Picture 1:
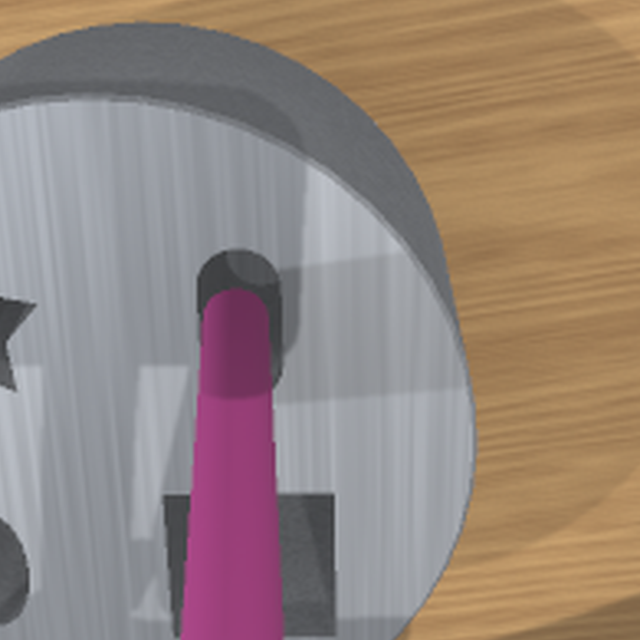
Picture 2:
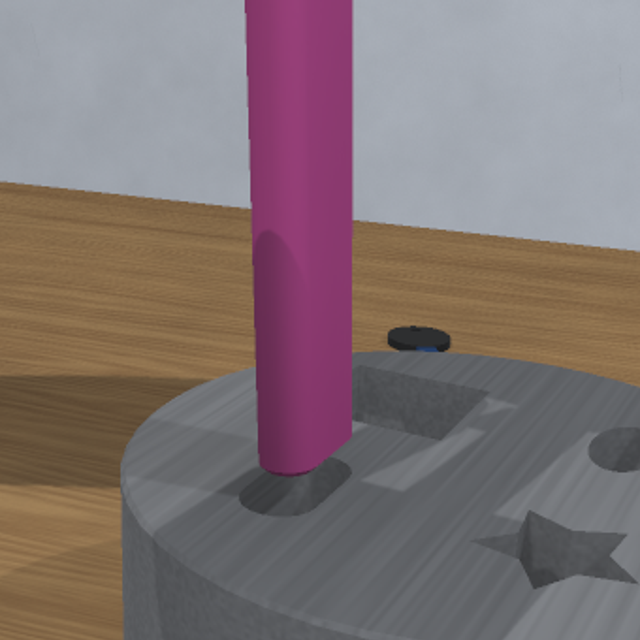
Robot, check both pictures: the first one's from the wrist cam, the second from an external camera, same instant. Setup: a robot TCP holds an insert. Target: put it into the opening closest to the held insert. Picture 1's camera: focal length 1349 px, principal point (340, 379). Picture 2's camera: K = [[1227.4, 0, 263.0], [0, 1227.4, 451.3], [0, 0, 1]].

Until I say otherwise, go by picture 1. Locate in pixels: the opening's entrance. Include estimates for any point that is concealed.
(240, 326)
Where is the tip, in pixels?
(237, 354)
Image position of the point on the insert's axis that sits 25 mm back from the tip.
(237, 424)
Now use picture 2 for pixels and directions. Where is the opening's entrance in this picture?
(296, 483)
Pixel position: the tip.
(306, 453)
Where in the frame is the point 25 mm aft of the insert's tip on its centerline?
(304, 312)
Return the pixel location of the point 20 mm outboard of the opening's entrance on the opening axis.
(301, 373)
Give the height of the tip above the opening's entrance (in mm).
4.6
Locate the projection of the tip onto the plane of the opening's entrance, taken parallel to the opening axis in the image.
(305, 477)
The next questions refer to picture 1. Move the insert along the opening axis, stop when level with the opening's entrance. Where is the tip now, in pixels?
(239, 343)
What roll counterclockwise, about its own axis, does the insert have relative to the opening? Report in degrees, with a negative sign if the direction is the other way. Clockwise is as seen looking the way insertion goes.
0.0
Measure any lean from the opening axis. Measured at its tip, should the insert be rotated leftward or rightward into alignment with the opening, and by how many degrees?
Rightward, 3.8°
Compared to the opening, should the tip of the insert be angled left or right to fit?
Right.
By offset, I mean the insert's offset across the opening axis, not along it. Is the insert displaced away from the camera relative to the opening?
Yes
